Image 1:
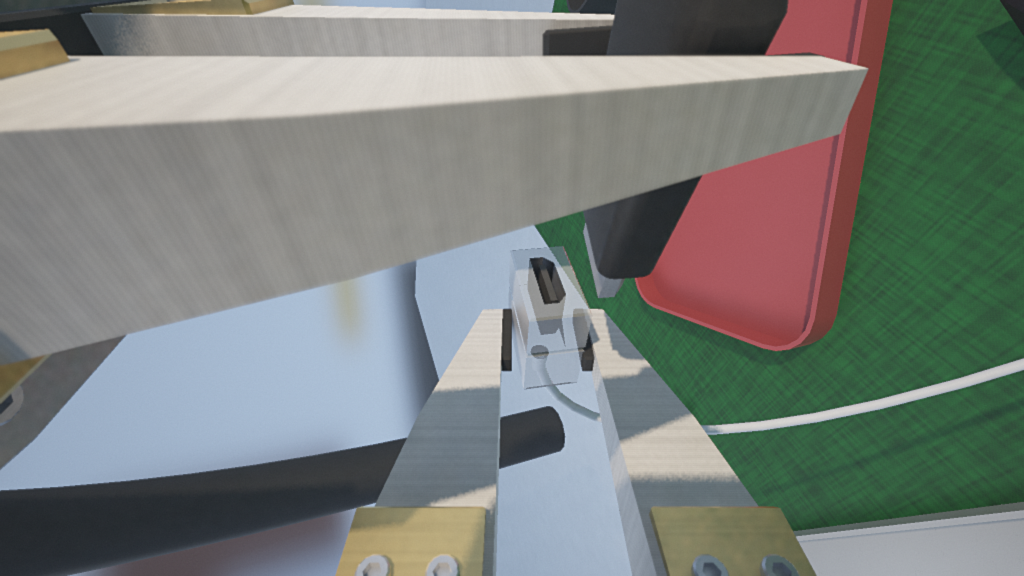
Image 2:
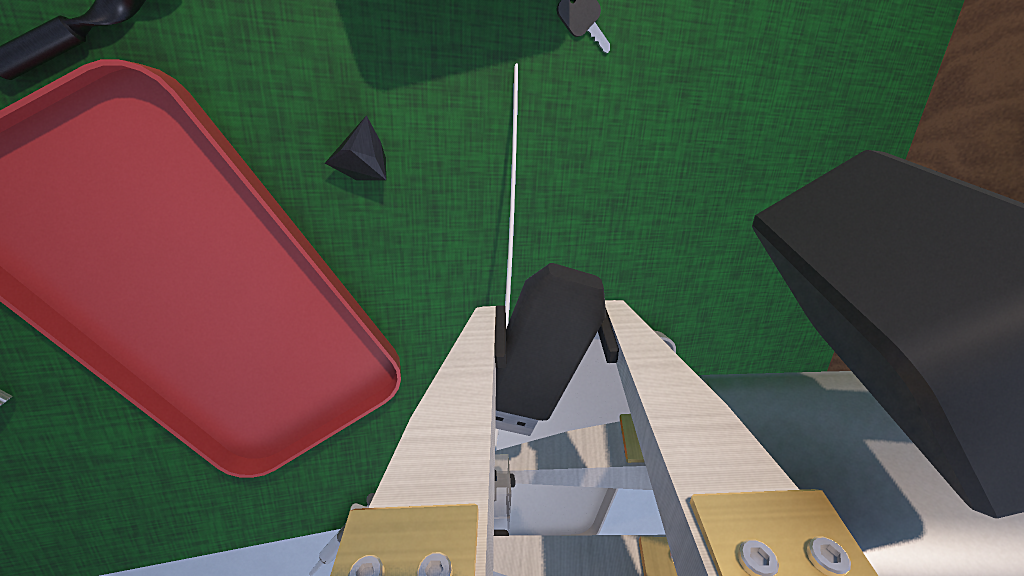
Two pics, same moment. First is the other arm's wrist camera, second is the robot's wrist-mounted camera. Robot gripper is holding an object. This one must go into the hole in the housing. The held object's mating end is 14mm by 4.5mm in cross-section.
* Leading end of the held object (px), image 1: (602, 263)
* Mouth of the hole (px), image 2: (469, 473)
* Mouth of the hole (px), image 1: (548, 278)

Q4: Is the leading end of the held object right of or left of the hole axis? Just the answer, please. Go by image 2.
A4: Right

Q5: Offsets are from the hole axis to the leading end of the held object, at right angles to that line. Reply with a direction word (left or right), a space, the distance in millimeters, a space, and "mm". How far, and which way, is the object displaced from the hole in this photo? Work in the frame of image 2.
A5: right 9.5 mm
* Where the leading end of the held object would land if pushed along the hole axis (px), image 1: (592, 309)
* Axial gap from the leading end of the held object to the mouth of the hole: 11.4 mm

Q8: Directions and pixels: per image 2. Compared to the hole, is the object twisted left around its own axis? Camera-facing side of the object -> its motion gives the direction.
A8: Yes

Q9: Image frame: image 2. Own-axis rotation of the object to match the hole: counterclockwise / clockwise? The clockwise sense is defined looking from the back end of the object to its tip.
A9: Counterclockwise
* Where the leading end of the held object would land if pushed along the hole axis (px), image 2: (504, 452)
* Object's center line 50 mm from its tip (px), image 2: (575, 276)

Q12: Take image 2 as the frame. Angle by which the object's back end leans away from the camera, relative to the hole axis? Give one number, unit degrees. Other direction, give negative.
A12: -4

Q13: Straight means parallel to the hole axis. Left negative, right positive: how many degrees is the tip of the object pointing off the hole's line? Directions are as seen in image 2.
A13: -15°
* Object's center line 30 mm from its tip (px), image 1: (652, 111)
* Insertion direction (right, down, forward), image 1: [-0.03, 0.73, 0.68]
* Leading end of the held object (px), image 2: (505, 424)
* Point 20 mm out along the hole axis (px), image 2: (469, 421)
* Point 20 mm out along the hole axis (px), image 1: (558, 193)
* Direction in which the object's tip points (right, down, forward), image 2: [-0.31, 0.80, 0.52]

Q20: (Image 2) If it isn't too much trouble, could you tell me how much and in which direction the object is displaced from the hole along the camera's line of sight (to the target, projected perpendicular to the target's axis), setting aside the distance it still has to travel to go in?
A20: 6.8 mm away from the camera

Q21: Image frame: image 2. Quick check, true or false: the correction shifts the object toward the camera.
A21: True
